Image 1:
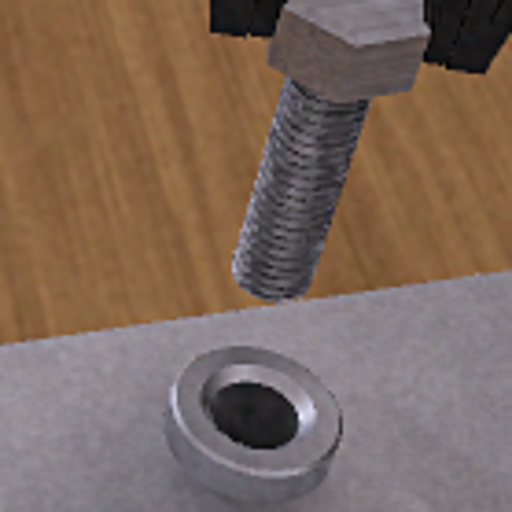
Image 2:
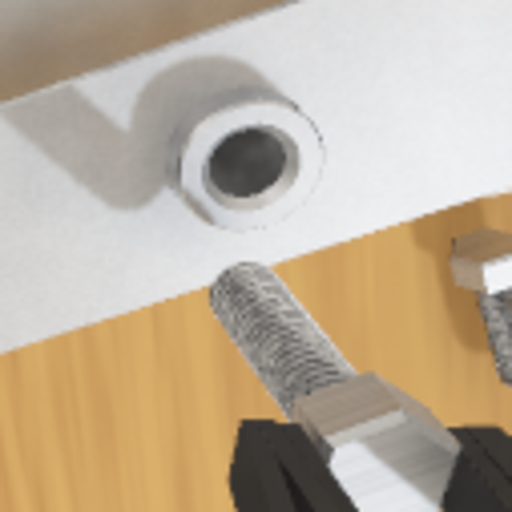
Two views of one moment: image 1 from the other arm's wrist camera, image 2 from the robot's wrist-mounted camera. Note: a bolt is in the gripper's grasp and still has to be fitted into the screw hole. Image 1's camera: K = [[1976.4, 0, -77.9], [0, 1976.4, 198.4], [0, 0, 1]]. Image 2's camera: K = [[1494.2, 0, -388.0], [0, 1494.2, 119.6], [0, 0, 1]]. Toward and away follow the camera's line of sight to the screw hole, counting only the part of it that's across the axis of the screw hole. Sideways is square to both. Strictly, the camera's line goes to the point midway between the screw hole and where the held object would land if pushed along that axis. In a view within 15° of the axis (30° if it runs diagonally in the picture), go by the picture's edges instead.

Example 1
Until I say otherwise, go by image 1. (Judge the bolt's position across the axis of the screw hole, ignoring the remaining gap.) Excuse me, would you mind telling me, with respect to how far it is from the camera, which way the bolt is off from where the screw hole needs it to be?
Too far from the camera
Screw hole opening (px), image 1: (257, 406)
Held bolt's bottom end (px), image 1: (270, 275)
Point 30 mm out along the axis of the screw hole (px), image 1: (335, 166)
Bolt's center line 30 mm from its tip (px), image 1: (345, 32)
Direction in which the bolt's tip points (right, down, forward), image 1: [-0.09, 0.72, 0.68]
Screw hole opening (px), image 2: (251, 168)
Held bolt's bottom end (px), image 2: (242, 291)
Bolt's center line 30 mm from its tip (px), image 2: (362, 449)
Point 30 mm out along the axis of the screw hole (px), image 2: (370, 307)
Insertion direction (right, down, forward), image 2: [0.02, -0.40, 0.92]
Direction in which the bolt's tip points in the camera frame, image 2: [0.02, -0.38, 0.92]
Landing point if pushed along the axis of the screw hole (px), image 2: (227, 270)
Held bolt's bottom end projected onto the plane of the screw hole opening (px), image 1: (259, 310)
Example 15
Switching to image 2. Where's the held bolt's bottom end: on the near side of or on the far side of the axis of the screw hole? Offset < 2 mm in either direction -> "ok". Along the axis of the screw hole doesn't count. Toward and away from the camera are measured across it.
Far side
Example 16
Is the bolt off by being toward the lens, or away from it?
Away from the lens, 9.5 mm.
